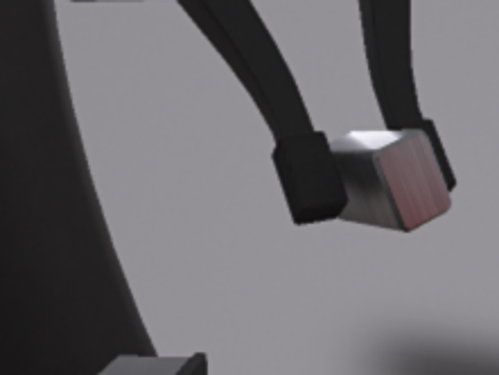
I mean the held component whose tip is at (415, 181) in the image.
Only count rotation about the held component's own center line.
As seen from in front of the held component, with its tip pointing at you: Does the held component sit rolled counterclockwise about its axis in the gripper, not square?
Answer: yes
